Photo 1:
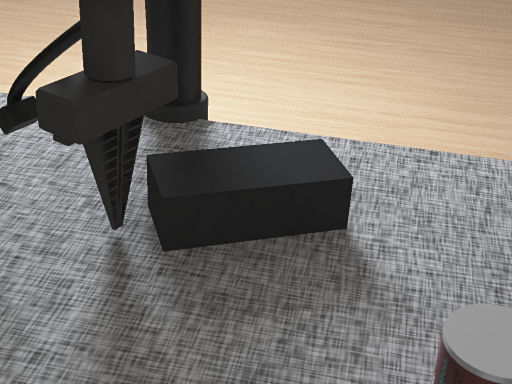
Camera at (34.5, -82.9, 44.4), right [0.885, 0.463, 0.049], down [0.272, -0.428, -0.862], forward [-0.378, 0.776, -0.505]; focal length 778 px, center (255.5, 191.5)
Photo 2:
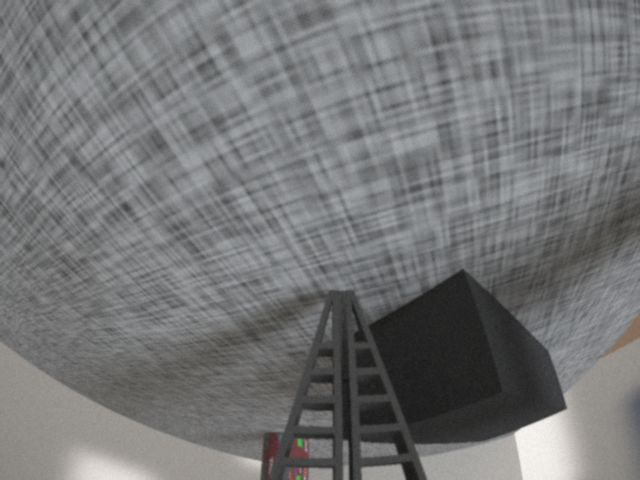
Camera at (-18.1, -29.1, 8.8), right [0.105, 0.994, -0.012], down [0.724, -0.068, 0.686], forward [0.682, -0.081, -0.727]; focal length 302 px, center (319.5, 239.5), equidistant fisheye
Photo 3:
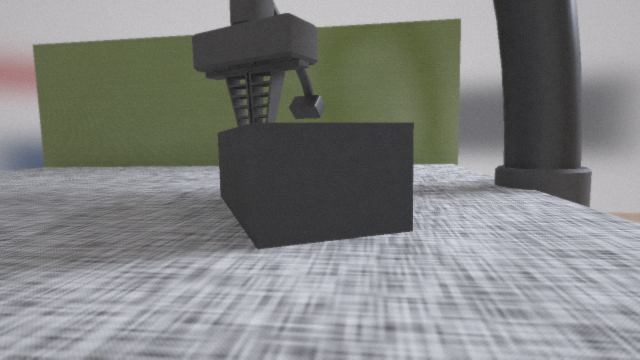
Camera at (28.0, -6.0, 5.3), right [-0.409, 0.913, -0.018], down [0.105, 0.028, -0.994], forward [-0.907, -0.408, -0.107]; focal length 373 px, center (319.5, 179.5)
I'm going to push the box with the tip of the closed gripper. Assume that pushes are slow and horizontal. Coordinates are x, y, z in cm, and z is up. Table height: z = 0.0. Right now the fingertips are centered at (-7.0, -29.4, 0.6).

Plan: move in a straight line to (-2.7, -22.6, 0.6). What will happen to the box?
It slides, and turns clockwise by about 10° (seen from above).

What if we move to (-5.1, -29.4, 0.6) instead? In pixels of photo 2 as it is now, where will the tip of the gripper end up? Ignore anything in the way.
(343, 315)

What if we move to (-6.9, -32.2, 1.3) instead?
(280, 310)

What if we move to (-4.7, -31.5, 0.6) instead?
(302, 320)

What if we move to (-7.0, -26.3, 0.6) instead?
(408, 287)
